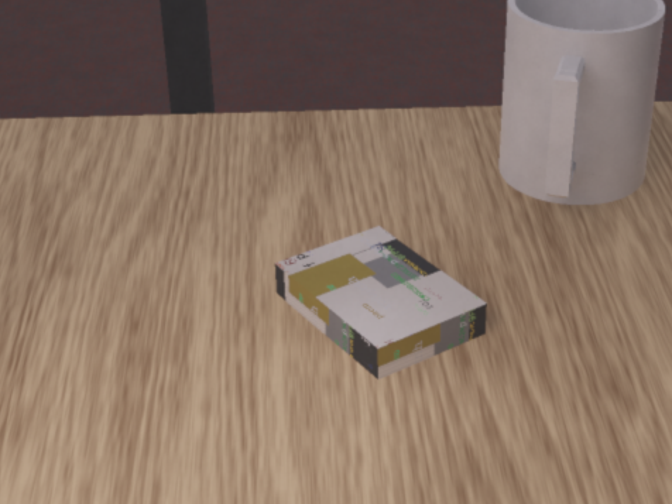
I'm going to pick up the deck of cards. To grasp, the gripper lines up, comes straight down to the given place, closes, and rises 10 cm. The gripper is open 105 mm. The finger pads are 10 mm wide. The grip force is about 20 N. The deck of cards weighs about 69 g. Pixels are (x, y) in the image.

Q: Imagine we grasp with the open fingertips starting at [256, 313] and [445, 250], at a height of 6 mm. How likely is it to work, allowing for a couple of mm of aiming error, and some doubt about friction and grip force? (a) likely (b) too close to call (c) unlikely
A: a
